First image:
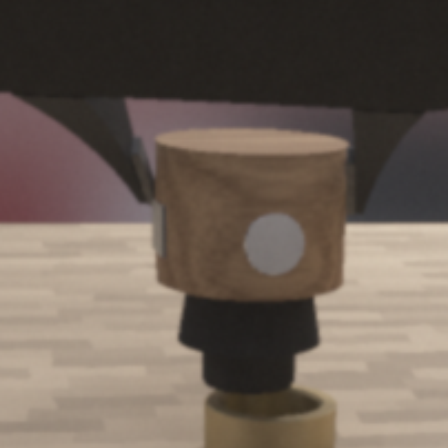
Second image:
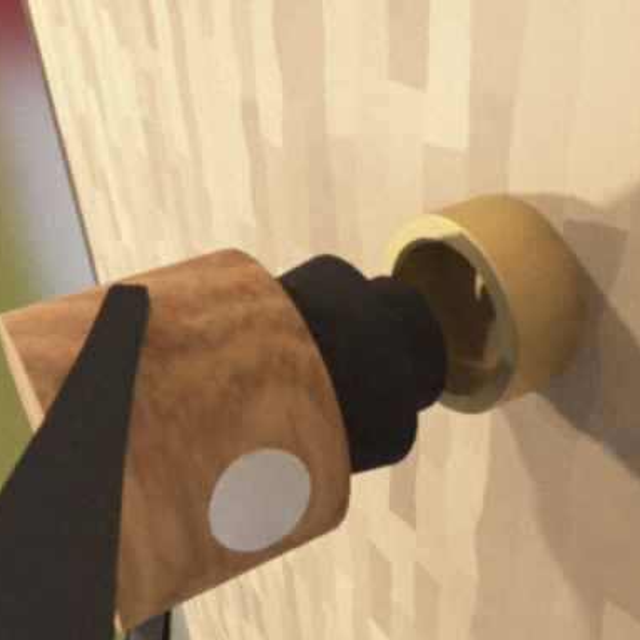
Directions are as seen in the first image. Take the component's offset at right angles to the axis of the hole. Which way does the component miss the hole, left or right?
left

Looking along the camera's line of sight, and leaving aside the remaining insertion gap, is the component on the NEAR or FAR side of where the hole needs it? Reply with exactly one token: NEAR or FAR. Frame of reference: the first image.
FAR

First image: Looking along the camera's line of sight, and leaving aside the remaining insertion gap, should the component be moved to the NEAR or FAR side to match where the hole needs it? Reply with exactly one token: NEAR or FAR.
NEAR
